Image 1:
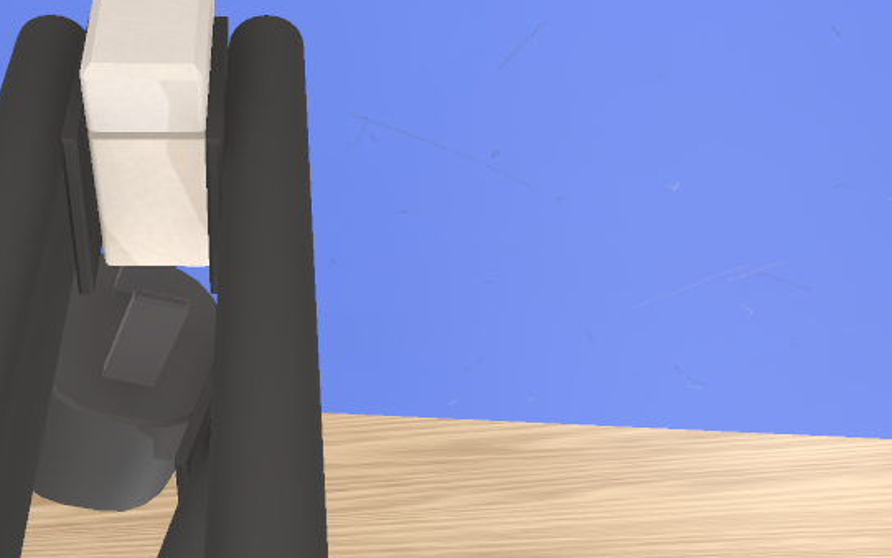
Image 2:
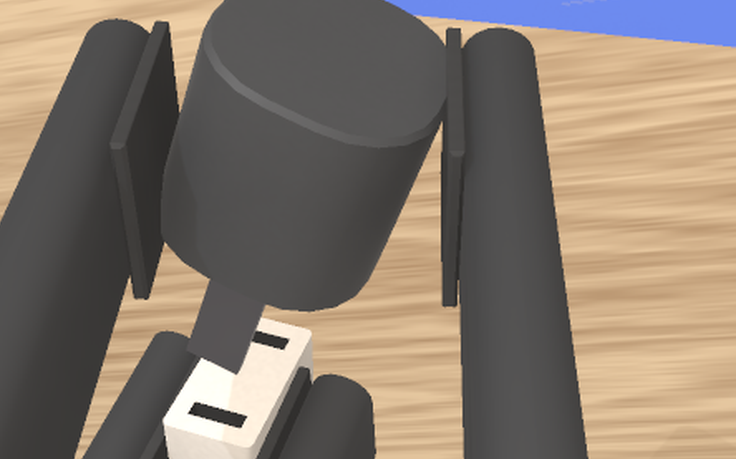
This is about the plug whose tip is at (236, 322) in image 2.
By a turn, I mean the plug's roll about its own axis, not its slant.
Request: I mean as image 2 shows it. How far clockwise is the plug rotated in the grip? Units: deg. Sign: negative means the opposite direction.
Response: 17
